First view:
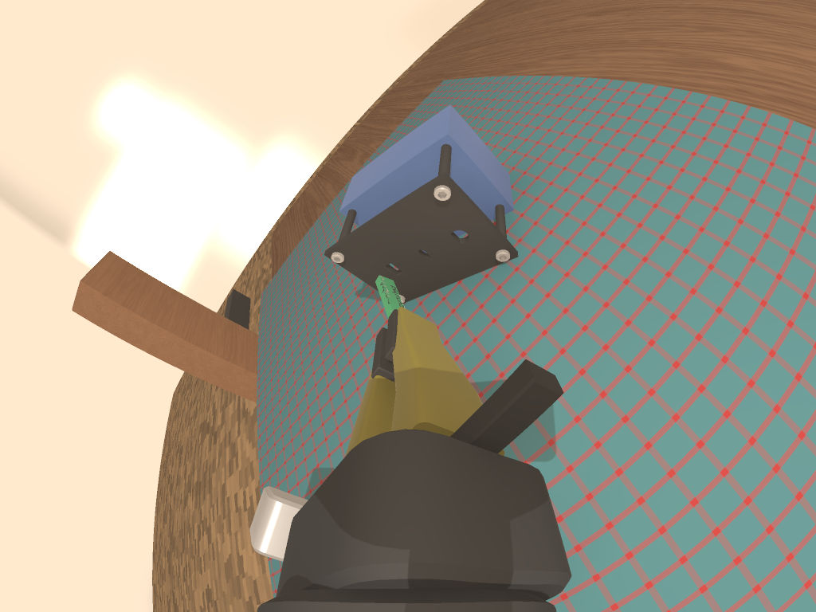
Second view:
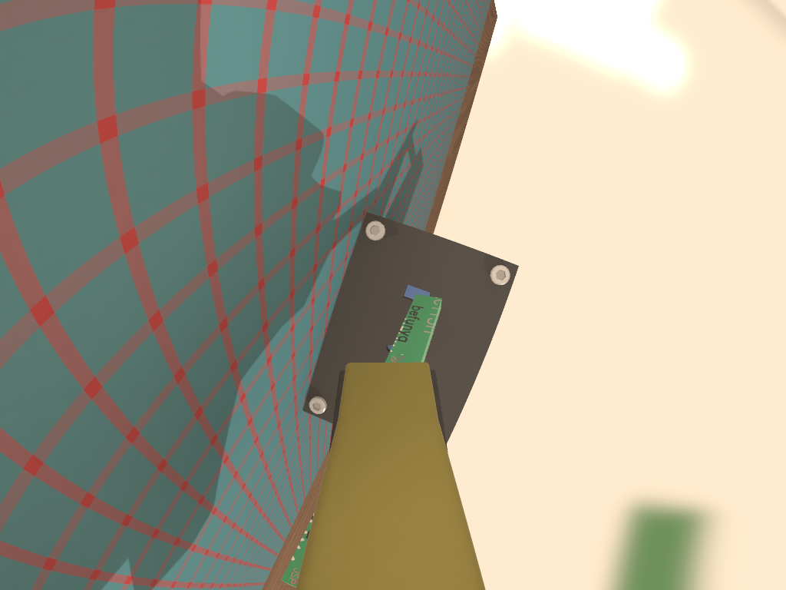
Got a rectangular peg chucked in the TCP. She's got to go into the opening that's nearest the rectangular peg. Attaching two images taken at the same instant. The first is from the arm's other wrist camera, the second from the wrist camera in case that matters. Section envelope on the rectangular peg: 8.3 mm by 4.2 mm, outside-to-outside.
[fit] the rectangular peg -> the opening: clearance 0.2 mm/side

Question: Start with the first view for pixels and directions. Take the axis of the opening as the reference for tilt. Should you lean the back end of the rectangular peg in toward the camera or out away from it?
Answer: away
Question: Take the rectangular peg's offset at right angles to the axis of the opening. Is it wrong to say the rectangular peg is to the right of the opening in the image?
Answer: Yes
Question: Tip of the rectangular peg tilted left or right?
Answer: Left
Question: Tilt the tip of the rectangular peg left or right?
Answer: Right
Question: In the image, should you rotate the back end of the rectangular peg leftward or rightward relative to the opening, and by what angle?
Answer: Leftward, 18°
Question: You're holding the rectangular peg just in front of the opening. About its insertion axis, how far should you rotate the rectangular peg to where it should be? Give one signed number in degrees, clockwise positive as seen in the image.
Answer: +13°
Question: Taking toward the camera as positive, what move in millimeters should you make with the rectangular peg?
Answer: -2.9 mm
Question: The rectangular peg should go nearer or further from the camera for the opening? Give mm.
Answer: Further, 2.9 mm.
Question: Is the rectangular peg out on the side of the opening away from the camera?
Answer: No
